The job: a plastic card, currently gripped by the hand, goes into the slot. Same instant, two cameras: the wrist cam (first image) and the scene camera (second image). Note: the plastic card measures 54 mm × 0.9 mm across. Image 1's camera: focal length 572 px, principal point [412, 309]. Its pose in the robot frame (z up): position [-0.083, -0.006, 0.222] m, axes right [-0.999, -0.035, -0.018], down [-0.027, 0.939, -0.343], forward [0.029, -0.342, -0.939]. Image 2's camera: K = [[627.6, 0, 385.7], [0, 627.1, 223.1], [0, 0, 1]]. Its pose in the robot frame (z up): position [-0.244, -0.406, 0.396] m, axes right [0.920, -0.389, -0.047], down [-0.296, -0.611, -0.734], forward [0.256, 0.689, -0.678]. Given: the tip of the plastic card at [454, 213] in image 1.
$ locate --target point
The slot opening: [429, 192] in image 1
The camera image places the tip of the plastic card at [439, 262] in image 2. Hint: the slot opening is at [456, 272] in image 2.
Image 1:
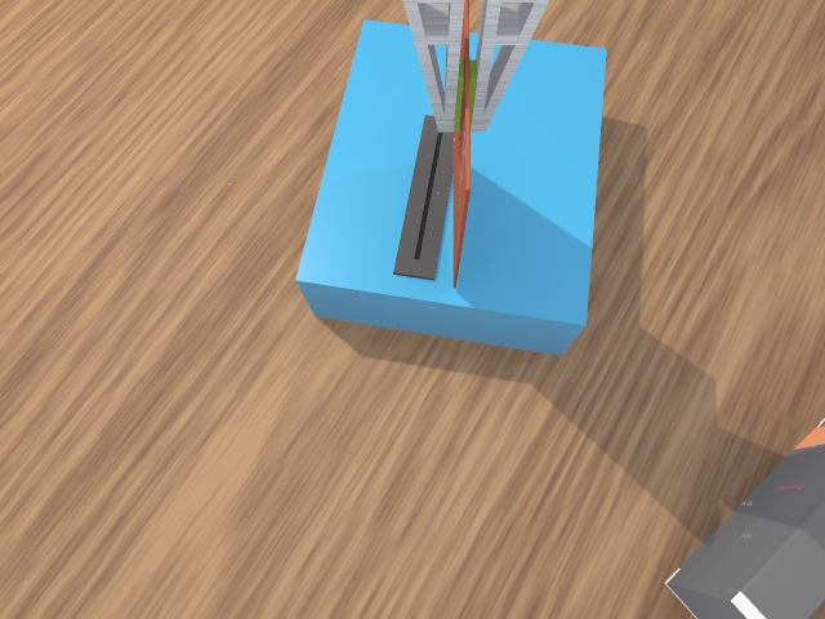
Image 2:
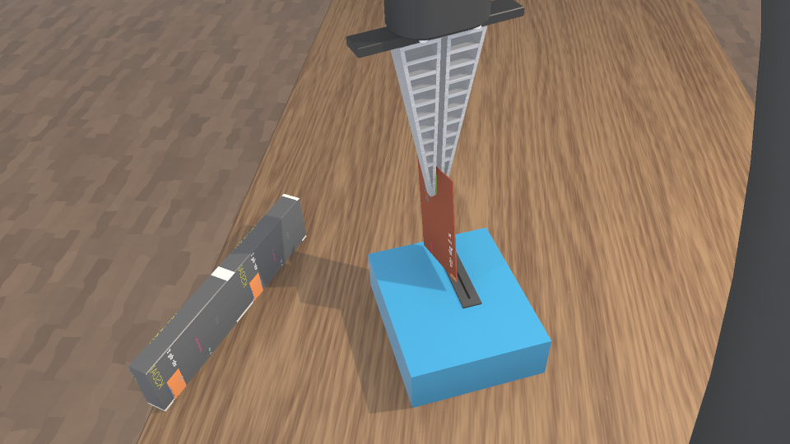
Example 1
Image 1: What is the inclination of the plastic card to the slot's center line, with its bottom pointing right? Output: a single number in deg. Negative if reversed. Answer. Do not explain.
1

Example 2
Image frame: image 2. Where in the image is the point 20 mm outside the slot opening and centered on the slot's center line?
[457, 254]

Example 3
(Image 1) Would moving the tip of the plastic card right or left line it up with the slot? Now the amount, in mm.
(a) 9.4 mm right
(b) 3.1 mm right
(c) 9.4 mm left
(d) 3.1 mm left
c

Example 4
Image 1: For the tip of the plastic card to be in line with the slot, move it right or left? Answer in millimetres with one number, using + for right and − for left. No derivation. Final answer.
-9.4

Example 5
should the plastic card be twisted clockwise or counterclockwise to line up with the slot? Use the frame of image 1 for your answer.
clockwise

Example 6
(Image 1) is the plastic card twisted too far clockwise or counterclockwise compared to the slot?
counterclockwise

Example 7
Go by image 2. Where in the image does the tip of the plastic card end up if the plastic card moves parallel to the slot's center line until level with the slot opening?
[439, 266]

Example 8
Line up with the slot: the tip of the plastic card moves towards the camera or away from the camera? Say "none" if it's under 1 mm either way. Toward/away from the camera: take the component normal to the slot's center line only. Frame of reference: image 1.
away

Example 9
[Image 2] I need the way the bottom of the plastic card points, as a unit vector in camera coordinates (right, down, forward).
[0.09, 0.83, 0.55]

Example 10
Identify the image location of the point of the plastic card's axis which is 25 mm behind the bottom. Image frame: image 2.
[438, 236]

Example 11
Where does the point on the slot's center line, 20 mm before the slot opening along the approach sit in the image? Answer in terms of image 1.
[429, 160]

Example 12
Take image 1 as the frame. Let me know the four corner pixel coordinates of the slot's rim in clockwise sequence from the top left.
[438, 131], [442, 132], [419, 258], [414, 257]

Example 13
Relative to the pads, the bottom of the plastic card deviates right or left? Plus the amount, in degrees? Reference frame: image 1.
1° right

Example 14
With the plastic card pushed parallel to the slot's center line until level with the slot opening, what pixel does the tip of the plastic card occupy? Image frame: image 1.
[453, 219]

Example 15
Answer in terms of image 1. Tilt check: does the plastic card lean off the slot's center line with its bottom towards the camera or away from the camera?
away

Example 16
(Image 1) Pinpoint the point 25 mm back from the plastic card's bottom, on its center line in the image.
[456, 185]
